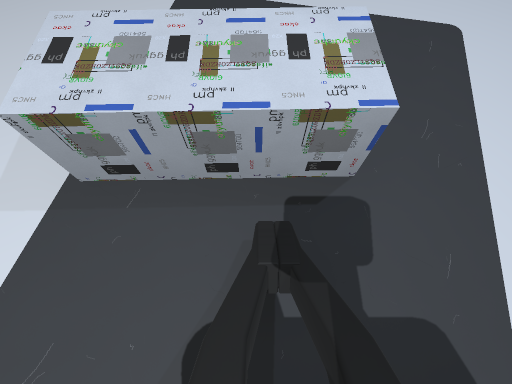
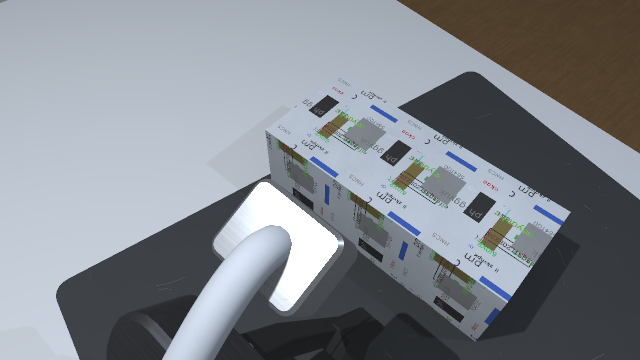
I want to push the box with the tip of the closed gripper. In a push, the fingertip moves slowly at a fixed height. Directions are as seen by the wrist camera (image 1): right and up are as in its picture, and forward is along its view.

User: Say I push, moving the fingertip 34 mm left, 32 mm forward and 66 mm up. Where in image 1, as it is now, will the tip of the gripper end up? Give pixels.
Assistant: (223, 135)

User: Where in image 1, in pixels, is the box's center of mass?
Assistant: (213, 99)

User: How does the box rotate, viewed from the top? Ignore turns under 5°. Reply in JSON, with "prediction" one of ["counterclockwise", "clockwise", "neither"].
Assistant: {"prediction": "neither"}

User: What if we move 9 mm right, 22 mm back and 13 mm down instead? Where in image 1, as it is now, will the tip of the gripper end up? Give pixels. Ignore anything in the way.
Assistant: (293, 265)

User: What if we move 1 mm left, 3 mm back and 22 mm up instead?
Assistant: (271, 196)

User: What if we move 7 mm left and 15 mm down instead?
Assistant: (262, 257)

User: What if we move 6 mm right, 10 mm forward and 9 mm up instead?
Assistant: (282, 217)

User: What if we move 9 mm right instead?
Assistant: (288, 233)

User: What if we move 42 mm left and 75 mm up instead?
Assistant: (203, 108)
